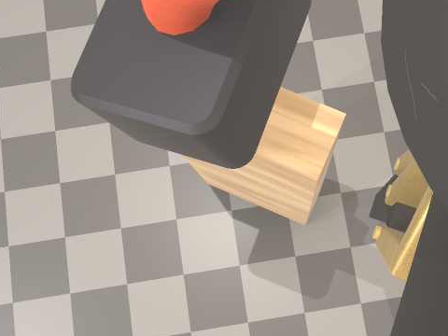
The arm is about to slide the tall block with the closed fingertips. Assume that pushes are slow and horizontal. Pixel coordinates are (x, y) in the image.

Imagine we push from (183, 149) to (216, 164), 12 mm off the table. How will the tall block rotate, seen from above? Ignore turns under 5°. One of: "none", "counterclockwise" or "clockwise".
none
